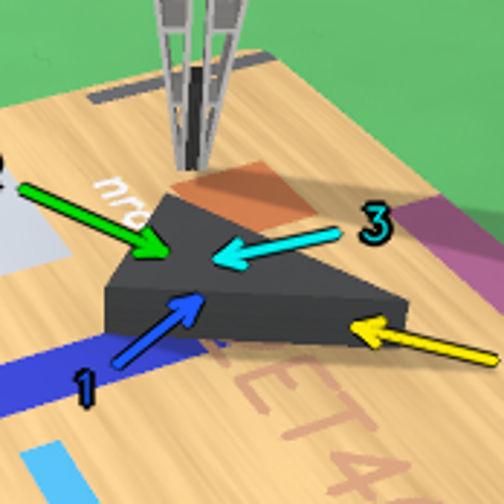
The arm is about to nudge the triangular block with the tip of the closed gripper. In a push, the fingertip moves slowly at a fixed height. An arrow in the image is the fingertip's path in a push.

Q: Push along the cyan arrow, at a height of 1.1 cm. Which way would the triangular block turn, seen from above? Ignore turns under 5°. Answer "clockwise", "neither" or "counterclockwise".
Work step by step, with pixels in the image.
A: The push goes from (336, 233) to (218, 259).
In the image, it goes mostly left.
The center of mass is at (222, 281). Projected to the push's height, it's at (222, 276).
The push's line passes above the center of mass.
Pushing left, above the center of mass, turns it counterclockwise.
Answer: counterclockwise
